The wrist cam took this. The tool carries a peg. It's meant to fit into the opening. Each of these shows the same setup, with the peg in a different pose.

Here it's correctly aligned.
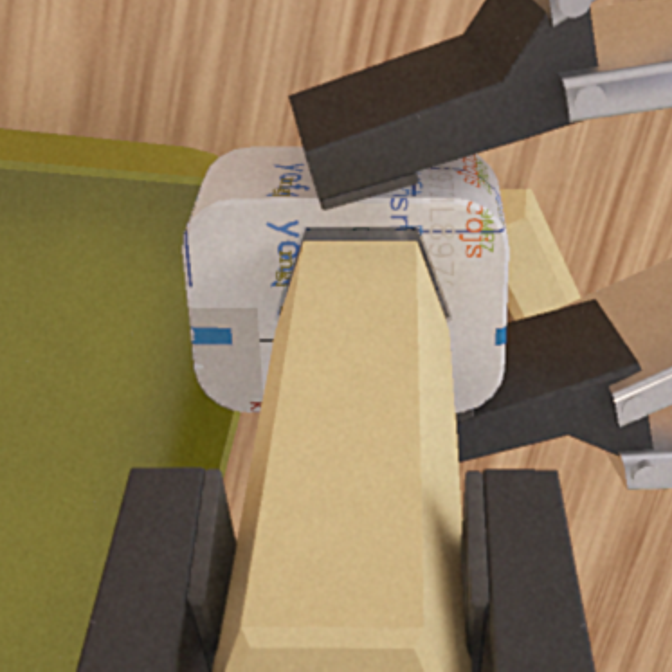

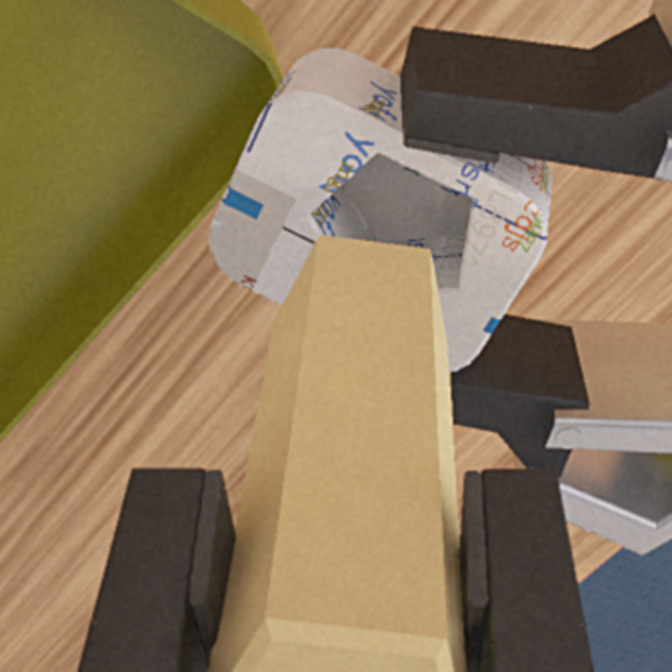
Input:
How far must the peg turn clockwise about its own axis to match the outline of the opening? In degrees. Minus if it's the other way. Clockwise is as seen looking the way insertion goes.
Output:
17
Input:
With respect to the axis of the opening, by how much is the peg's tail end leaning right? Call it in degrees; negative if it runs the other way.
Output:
8
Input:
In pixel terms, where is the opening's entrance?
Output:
(394, 232)
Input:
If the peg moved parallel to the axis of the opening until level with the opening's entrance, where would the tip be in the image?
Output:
(380, 257)
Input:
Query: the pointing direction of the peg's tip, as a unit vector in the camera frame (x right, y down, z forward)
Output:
[0.02, -0.44, 0.90]
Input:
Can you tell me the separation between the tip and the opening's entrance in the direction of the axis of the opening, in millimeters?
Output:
13.1 mm

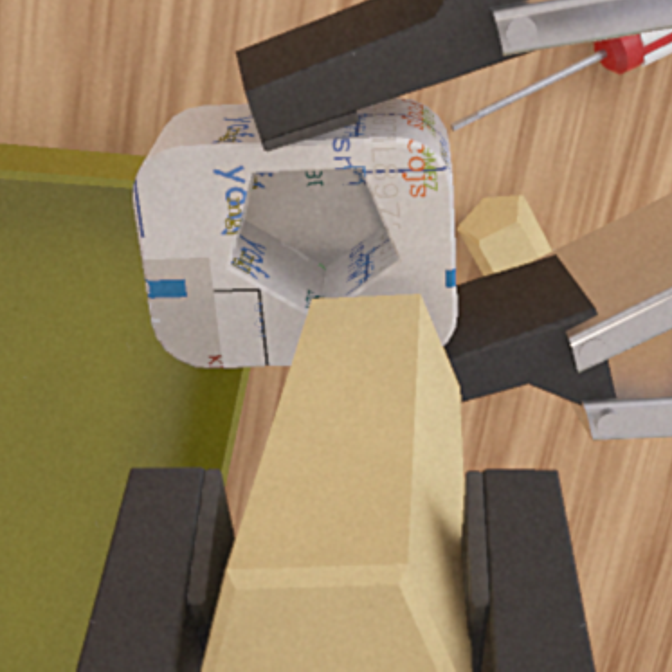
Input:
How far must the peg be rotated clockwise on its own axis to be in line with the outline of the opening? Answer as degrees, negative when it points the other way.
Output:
1
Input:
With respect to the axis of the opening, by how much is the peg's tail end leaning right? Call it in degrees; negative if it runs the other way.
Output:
-2
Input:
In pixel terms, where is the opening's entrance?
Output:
(311, 239)
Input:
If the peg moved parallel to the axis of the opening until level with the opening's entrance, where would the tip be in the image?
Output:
(373, 334)
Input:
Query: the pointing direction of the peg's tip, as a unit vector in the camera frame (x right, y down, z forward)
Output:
[0.05, -0.25, 0.97]
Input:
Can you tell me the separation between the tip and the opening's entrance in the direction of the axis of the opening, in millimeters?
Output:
8.3 mm

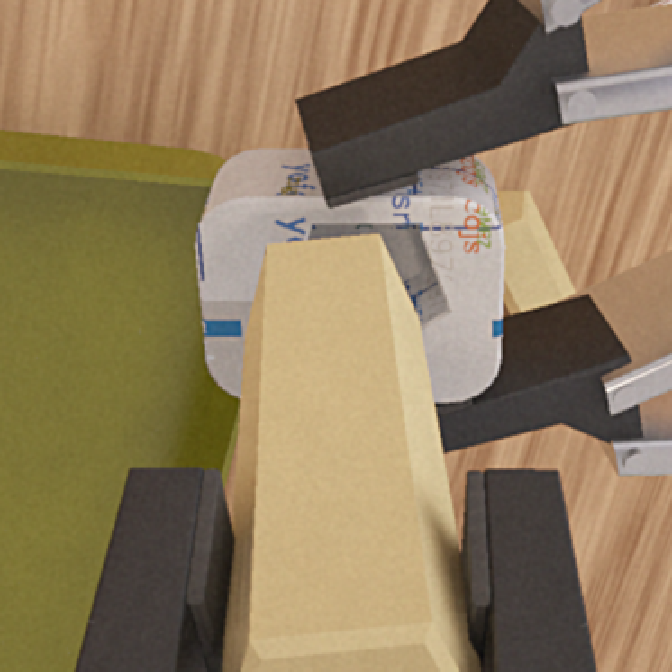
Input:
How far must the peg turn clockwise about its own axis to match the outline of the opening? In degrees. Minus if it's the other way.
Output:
3
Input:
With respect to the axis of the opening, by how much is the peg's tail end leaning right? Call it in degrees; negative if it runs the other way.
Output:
5
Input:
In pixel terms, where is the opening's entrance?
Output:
(365, 288)
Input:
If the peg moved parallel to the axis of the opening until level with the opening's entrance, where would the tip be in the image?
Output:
(333, 263)
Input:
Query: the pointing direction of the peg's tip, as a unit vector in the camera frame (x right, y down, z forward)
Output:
[-0.07, -0.45, 0.89]
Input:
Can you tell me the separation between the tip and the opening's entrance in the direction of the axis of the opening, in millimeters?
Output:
10.8 mm

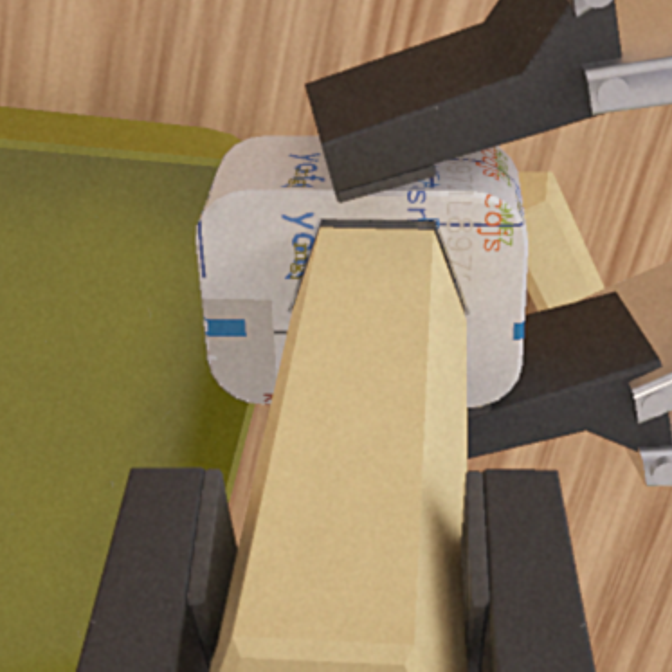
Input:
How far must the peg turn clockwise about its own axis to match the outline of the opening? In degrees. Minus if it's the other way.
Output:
0
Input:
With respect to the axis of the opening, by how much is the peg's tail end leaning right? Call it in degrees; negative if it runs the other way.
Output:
-1
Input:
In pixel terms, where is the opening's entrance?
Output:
(378, 287)
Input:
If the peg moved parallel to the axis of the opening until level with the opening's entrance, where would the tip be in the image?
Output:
(378, 287)
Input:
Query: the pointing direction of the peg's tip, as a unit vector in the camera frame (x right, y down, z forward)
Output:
[0.07, -0.49, 0.87]
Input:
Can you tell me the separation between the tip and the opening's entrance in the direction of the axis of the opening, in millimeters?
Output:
0.5 mm

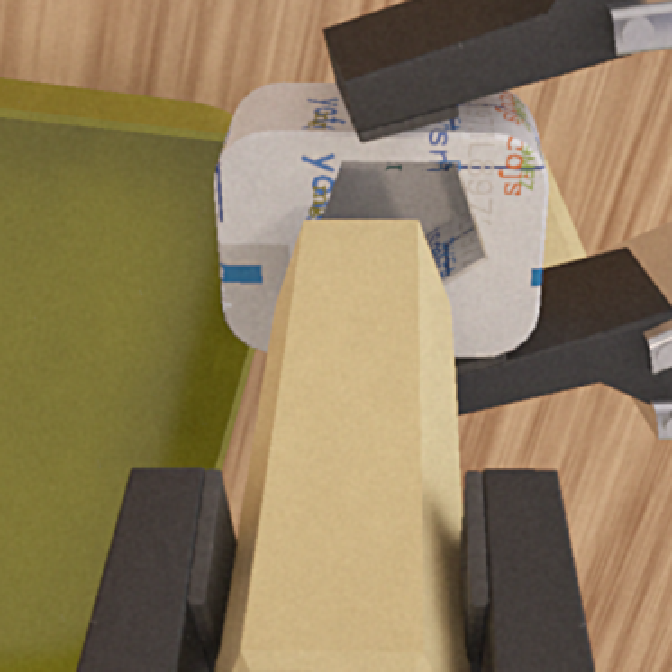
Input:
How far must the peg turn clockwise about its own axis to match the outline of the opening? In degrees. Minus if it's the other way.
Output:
1
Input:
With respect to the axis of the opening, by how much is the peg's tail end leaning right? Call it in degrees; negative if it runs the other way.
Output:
0
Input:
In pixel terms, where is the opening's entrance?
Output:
(397, 232)
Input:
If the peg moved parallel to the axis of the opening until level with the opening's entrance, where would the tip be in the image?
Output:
(363, 266)
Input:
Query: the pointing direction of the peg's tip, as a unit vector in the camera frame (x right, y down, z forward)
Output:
[0.02, -0.52, 0.85]
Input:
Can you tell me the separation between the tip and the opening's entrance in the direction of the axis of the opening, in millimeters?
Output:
3.5 mm

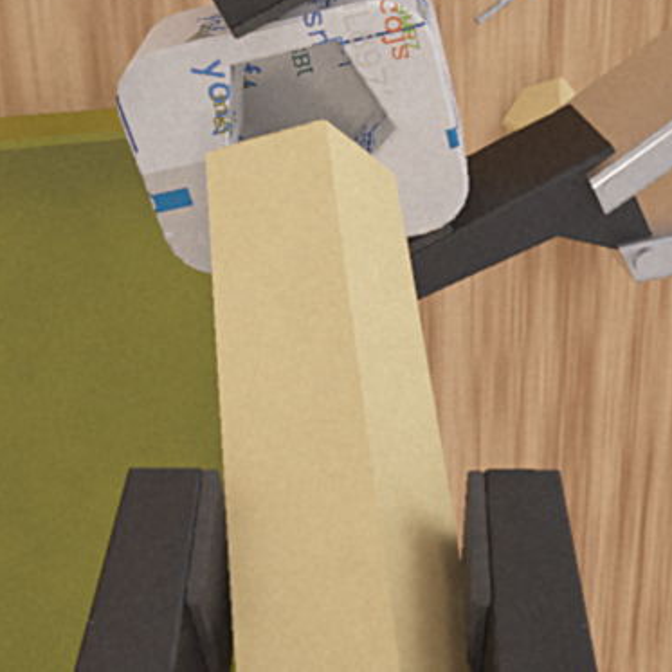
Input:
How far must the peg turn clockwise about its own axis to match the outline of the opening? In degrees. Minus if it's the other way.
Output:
3
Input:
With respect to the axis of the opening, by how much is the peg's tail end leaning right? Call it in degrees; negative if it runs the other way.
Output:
15
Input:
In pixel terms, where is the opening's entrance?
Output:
(303, 123)
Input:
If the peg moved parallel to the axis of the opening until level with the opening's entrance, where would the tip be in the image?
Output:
(303, 123)
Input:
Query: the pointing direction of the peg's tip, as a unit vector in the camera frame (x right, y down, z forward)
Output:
[-0.13, -0.82, 0.55]
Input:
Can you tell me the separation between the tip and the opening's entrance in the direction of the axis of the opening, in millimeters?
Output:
17.9 mm

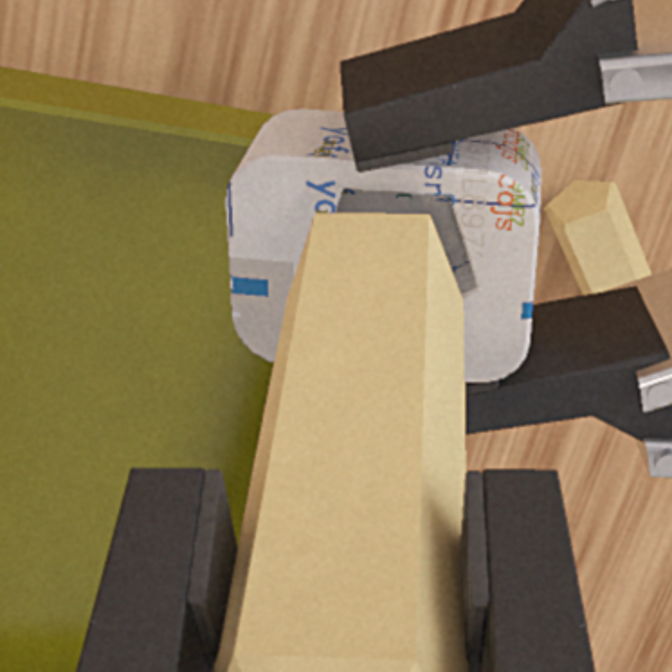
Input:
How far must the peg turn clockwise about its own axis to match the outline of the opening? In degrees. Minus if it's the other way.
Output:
1
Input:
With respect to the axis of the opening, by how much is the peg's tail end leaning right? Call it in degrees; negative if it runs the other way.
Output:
6
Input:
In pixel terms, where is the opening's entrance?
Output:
(394, 257)
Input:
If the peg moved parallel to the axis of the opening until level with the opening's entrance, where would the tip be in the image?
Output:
(384, 239)
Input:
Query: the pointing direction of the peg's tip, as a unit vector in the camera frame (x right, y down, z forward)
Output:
[0.06, -0.54, 0.84]
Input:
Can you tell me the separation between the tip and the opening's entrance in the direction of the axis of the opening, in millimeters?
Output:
10.0 mm
